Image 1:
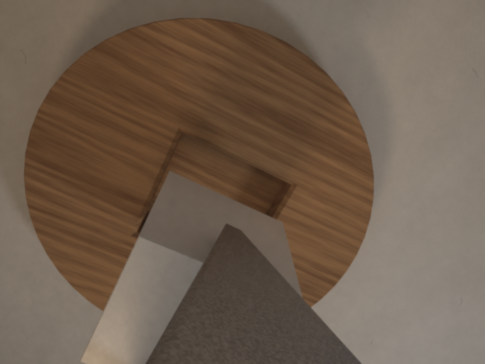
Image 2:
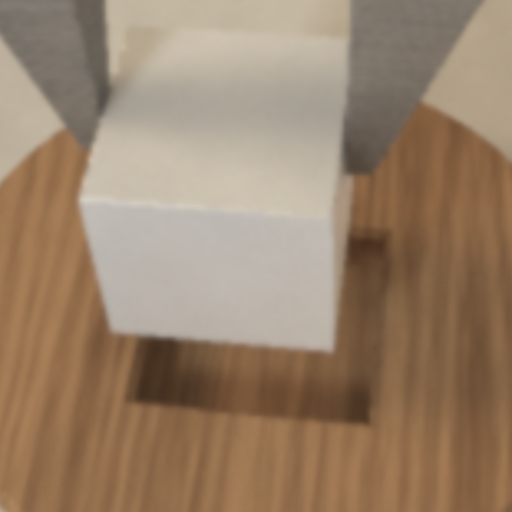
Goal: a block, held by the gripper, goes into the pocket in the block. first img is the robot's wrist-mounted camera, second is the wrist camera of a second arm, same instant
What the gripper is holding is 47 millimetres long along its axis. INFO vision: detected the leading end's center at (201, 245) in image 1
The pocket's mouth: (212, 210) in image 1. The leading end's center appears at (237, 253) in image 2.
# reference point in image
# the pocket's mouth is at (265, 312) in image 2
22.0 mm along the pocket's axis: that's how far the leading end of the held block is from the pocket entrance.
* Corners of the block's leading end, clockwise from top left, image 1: (169, 170), (282, 222), (228, 307), (124, 267)
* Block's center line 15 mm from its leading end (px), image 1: (198, 267)
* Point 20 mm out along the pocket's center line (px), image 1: (208, 231)
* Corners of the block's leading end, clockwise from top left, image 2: (152, 164), (354, 179), (333, 352), (111, 332)
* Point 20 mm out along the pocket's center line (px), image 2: (264, 261)
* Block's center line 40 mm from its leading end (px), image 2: (225, 135)
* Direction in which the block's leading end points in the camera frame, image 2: [0.04, 0.59, 0.81]
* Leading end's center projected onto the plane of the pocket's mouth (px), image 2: (239, 309)
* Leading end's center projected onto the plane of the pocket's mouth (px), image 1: (205, 221)

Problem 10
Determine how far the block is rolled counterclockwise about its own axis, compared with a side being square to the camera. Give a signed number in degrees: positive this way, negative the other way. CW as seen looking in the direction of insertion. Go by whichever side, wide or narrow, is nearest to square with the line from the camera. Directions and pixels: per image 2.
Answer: -13

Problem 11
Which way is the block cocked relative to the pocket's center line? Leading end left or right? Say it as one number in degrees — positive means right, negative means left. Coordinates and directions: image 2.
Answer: 2

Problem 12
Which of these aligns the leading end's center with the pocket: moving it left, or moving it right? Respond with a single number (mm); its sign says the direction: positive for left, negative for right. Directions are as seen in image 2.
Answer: -6.1

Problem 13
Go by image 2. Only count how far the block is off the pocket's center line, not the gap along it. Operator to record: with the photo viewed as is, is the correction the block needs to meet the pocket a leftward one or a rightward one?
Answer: Rightward

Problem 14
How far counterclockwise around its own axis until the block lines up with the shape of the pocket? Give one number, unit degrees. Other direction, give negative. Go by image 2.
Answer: 1

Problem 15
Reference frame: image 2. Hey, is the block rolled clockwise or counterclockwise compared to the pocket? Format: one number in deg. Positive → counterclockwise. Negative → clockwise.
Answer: -1

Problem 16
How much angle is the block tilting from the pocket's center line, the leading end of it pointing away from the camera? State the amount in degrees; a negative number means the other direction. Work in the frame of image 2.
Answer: 1
